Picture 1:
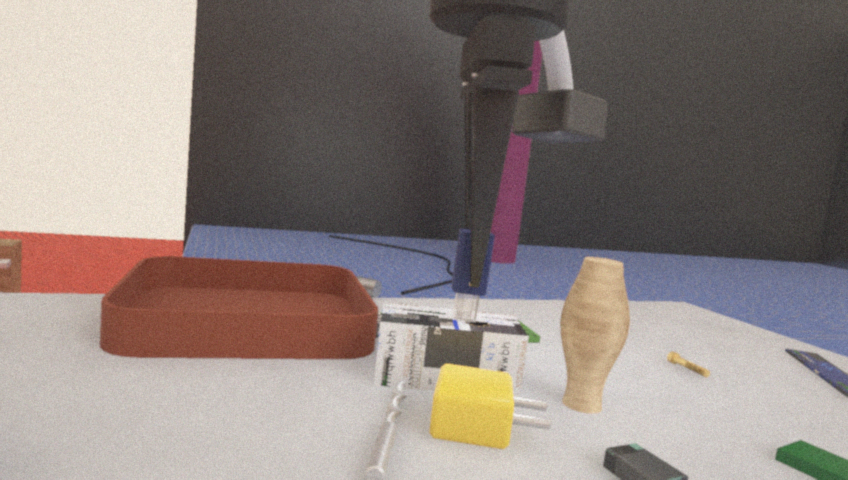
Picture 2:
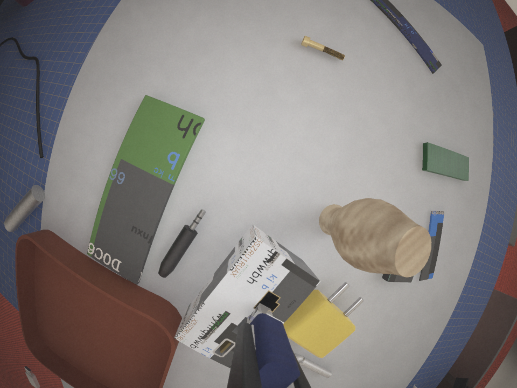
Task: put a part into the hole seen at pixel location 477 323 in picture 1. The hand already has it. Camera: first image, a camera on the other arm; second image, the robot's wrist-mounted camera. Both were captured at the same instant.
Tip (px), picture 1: (464, 319)
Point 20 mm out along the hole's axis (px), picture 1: (481, 286)
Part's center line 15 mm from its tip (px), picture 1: (468, 291)
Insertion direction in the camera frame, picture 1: [-0.11, 0.99, 0.13]
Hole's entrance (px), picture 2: (266, 302)
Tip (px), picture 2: (258, 313)
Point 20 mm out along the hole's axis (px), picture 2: (272, 325)
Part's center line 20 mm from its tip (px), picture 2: (262, 337)
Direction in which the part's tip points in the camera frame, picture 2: [-0.09, -0.02, 1.00]
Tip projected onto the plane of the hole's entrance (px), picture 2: (258, 312)
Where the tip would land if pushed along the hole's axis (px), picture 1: (463, 321)

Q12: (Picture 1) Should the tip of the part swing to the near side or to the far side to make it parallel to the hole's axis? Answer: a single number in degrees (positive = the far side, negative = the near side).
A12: 0

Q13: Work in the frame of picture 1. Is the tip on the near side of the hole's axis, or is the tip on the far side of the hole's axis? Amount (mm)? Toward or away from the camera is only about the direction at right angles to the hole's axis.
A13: Near side, 1.1 mm

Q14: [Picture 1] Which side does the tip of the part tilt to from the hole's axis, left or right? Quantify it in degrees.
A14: Left, 1 deg

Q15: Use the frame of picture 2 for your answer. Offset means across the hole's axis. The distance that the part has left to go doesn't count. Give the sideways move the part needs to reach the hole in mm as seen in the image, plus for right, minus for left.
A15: +5.0 mm
